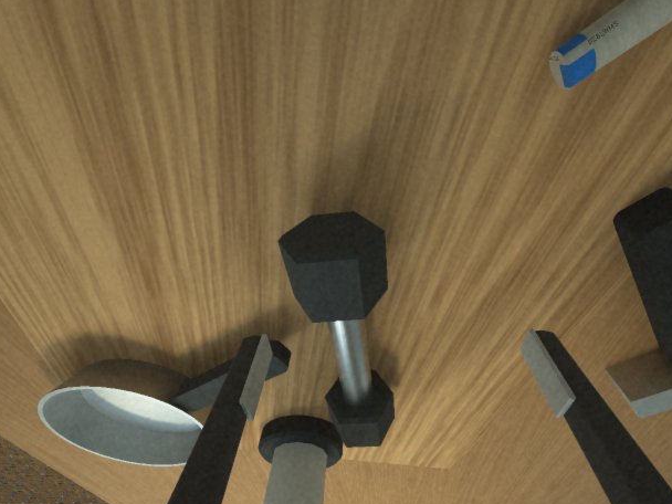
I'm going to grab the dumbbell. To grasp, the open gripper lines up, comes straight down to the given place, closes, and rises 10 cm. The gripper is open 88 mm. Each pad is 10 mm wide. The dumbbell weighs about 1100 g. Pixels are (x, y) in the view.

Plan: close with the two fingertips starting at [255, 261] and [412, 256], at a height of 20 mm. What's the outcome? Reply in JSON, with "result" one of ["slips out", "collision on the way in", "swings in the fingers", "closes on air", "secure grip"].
{"result": "swings in the fingers"}
